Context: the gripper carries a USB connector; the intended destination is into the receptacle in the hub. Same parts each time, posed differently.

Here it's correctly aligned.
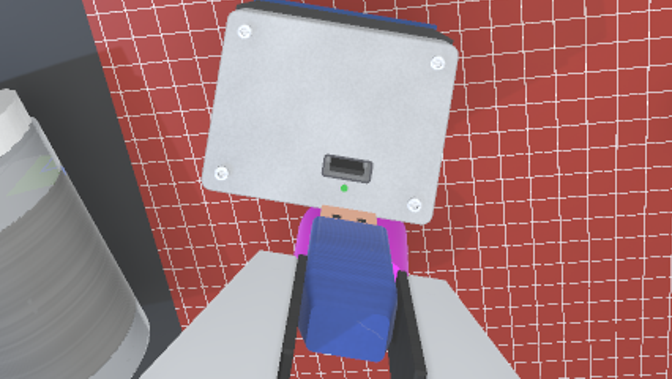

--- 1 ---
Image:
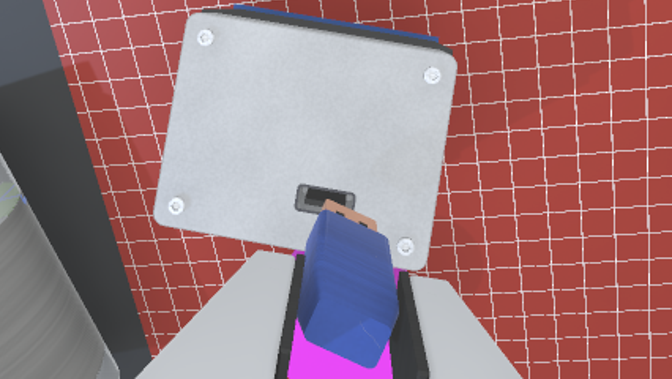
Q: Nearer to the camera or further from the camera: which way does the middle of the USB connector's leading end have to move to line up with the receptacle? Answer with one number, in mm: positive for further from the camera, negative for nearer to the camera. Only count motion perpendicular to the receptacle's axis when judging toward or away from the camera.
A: 0

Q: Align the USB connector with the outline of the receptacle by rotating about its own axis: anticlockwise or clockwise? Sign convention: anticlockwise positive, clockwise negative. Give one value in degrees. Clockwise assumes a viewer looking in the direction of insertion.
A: +15

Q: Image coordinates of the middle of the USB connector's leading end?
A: (347, 218)

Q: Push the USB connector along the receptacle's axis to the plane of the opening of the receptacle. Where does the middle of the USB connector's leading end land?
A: (348, 206)

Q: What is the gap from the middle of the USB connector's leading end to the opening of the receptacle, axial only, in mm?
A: 8
